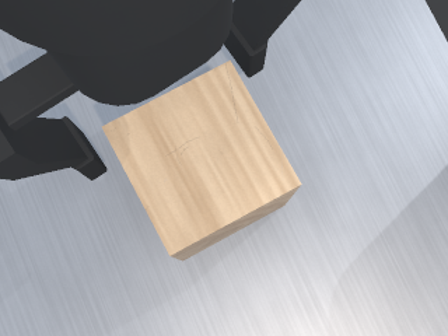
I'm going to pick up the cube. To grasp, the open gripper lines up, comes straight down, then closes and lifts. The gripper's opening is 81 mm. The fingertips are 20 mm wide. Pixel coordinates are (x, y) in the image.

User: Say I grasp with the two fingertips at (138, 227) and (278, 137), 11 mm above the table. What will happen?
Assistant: It's held firmly, and lifts cleanly.
